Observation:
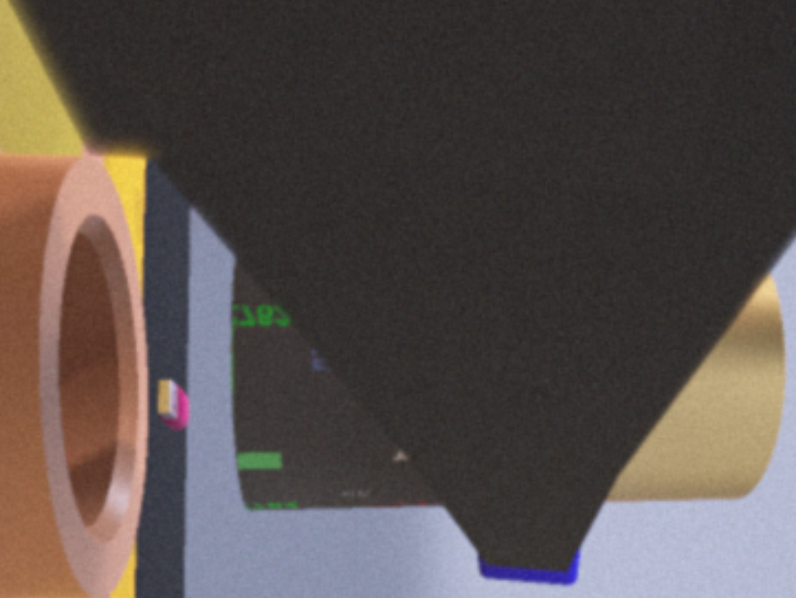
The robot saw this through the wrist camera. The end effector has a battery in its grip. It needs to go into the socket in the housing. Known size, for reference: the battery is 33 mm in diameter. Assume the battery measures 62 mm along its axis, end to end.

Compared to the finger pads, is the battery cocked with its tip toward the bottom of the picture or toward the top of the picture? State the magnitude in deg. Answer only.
Down, 10°
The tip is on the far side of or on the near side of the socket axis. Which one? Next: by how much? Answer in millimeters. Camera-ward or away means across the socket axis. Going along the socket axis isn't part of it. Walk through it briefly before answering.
Tip at (245, 371), socket at (104, 380)
Gap along the axis ≈ 16.1 mm
Pushed straight in, it lands at (101, 371)
Its miss has a component of 3.2 px to the near side
Scale that way ≈ 2.06 px/mm
Offset = 3.2 / 2.06 = 1.6 mm
So: Near side, 1.6 mm
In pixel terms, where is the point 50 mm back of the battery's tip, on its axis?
(652, 371)
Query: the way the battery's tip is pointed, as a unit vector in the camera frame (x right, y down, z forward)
[-0.98, 0.01, -0.17]
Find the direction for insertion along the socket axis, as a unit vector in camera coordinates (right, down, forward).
[-0.98, 0.01, -0.17]
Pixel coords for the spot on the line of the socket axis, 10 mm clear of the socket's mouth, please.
(193, 380)
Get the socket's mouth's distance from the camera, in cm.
12.9 cm
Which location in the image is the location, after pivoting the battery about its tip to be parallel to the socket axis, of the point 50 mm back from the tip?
(652, 371)
